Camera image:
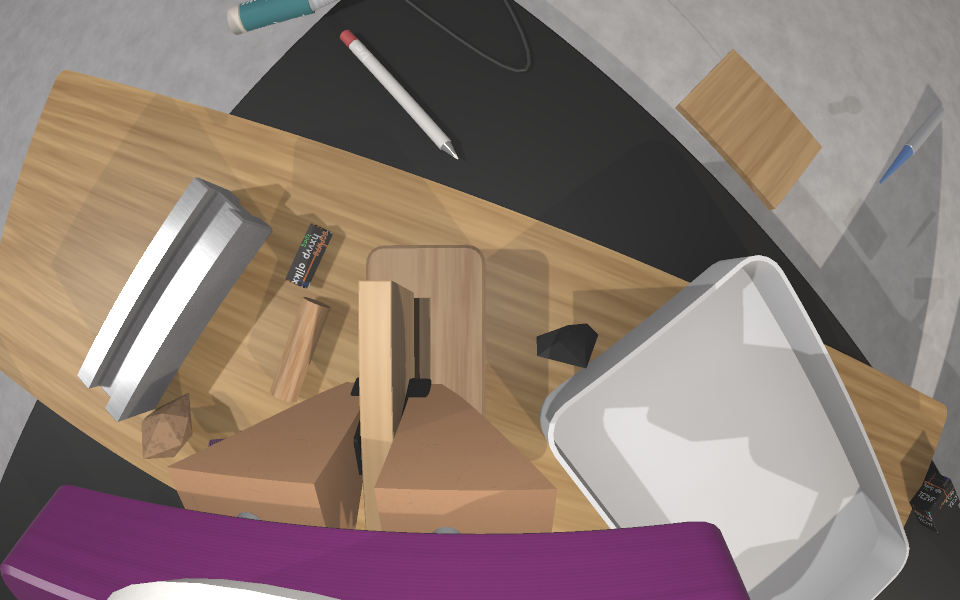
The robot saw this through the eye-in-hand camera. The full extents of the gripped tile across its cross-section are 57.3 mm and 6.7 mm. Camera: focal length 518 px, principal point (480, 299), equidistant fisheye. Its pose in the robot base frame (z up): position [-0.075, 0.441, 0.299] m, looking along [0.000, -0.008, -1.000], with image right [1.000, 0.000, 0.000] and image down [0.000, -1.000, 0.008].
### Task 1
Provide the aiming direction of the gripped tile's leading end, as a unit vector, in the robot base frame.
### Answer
[-0.07, -0.03, -1.00]
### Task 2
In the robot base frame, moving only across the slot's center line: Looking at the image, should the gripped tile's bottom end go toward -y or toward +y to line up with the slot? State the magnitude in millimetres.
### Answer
-y, 2.9 mm
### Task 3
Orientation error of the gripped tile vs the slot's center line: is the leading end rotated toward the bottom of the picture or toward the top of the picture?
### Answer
down
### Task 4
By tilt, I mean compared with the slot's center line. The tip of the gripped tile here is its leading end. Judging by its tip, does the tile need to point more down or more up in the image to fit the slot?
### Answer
up
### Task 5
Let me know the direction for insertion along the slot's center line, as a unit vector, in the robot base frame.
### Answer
[0.00, 0.00, -1.00]
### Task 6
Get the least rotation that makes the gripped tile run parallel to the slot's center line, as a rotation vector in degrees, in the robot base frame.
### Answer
[2, -4, 0]
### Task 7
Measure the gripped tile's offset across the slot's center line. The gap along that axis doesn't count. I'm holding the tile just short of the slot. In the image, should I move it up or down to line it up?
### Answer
down
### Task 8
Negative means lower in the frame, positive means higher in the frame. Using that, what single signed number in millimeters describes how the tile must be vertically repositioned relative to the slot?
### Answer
-2.9 mm
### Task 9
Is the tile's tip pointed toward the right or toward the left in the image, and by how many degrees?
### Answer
Toward the left, 4°
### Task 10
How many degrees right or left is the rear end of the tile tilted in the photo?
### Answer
4° right.
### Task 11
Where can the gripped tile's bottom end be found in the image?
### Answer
(405, 373)
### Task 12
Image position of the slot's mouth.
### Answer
(420, 364)
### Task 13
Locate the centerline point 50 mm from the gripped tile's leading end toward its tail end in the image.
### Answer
(391, 397)
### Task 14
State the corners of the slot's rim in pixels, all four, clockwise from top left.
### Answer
(410, 297), (429, 297), (430, 429), (412, 428)
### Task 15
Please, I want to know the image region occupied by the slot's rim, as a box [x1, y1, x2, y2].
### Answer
[410, 297, 430, 429]
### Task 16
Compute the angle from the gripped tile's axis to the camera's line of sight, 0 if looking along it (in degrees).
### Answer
8 deg
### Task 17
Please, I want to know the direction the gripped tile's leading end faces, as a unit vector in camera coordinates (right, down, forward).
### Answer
[-0.07, 0.02, 1.00]
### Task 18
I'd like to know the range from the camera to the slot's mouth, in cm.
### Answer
23.0 cm
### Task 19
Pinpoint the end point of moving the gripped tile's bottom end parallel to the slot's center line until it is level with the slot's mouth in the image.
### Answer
(419, 358)
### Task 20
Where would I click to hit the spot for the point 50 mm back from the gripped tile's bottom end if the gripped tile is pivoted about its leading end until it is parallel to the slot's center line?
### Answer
(377, 402)
